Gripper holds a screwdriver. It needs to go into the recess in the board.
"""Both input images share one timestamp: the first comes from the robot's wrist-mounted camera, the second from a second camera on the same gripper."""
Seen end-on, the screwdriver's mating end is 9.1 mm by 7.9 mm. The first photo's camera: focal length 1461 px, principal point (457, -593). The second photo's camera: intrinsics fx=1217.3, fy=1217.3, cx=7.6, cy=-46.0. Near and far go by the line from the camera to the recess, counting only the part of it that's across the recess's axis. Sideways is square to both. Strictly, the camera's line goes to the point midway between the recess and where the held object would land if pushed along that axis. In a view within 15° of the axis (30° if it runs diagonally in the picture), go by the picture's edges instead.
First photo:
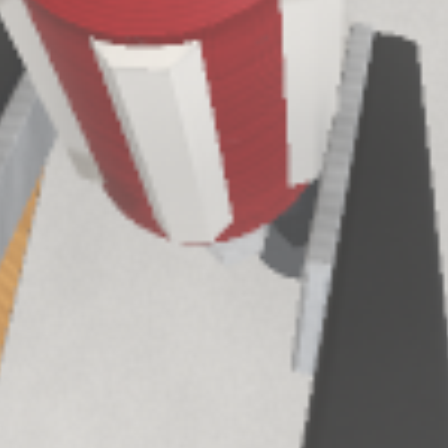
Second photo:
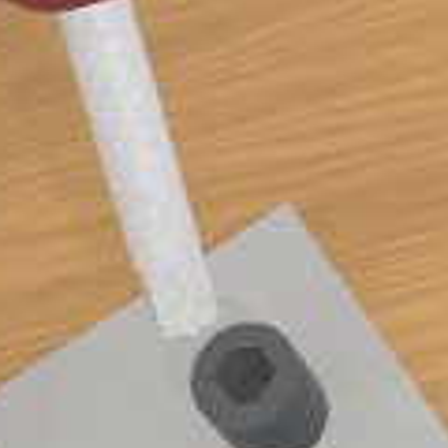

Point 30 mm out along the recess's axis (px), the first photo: (198, 238)
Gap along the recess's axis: 17.4 mm

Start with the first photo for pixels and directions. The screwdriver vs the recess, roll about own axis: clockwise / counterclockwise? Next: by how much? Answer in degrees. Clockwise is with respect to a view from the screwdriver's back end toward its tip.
4° counterclockwise
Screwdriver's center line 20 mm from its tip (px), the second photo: (147, 188)
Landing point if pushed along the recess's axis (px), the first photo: (290, 209)

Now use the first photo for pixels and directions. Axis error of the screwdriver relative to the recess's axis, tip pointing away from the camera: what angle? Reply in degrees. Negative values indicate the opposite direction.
25

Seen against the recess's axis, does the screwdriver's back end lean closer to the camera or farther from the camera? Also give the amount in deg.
25° closer
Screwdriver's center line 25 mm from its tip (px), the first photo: (224, 174)
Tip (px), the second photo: (186, 321)
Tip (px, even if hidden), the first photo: (234, 225)
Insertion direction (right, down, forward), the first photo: [0.29, 0.37, 0.88]
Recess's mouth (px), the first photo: (301, 208)
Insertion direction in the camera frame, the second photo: [0.49, 0.66, 0.58]
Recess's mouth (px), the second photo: (243, 374)

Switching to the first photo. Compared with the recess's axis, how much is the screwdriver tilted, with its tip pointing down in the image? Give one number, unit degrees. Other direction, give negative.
11

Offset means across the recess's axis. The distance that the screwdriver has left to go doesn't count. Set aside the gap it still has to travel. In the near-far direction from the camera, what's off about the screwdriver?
It's too far from the camera.

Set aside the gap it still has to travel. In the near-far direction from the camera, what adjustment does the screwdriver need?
Move it nearer the camera.
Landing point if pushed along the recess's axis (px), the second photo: (236, 382)
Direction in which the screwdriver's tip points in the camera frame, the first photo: [-0.08, 0.65, 0.76]
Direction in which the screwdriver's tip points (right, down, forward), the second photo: [0.29, 0.93, 0.24]
